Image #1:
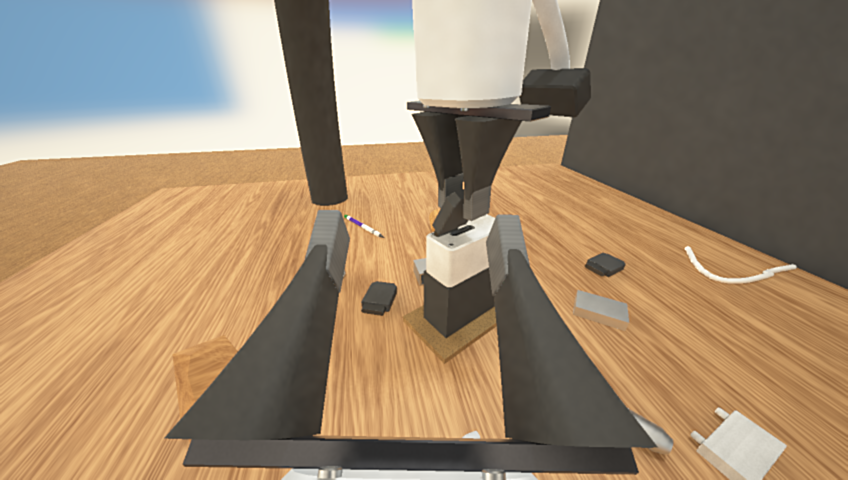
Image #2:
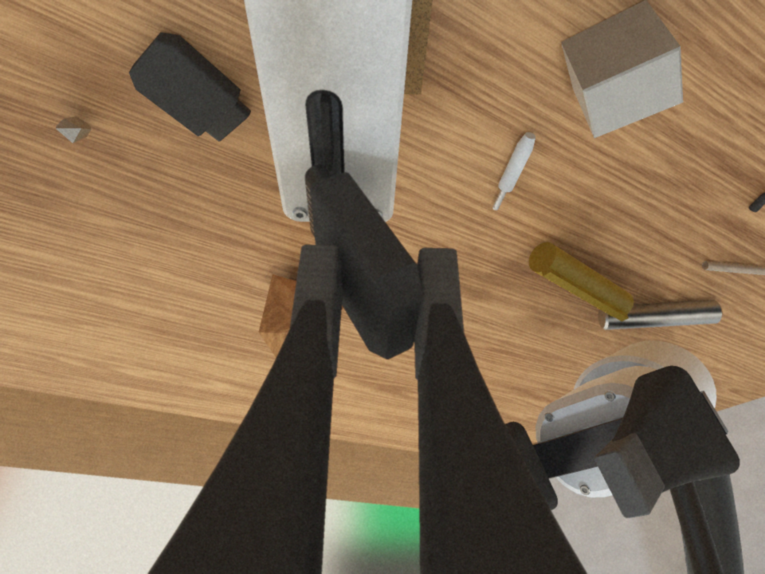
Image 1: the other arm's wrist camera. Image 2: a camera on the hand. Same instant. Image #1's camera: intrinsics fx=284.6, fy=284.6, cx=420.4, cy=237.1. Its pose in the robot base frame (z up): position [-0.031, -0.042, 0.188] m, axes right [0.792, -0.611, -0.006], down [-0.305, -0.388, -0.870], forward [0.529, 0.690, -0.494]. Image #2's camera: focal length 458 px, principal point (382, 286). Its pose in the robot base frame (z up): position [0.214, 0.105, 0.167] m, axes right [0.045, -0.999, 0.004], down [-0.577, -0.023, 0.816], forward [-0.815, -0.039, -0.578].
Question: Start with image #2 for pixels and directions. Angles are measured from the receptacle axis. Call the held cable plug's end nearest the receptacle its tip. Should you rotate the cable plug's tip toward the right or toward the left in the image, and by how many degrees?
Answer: Toward the right, 28°

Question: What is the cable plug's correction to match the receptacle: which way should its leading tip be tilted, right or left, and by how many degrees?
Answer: Right, 28 degrees

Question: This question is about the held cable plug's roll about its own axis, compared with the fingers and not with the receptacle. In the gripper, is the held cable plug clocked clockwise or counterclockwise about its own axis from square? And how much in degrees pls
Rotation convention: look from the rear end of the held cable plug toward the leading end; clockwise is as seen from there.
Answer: Clockwise, 2 degrees

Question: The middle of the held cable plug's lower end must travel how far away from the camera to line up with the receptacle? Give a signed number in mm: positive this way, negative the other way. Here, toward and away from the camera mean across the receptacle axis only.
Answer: -18.1

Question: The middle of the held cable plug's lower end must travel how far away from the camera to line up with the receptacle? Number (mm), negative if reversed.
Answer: -18.1

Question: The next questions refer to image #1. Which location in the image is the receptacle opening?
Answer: (462, 230)

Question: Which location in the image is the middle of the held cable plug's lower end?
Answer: (445, 230)

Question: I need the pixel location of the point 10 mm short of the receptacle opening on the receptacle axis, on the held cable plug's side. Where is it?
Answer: (463, 220)

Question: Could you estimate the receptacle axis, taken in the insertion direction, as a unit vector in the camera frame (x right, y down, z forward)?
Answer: [0.01, 0.87, 0.49]

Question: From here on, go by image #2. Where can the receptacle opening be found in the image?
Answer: (326, 140)

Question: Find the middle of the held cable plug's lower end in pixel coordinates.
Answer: (318, 201)

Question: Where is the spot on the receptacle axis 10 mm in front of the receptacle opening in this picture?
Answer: (323, 166)

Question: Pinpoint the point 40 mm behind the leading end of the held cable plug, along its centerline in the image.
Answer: (385, 304)

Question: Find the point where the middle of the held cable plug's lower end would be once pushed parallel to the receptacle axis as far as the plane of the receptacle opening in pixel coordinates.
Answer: (319, 191)

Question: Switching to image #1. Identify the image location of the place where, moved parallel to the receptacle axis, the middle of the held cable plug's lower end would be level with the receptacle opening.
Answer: (445, 235)
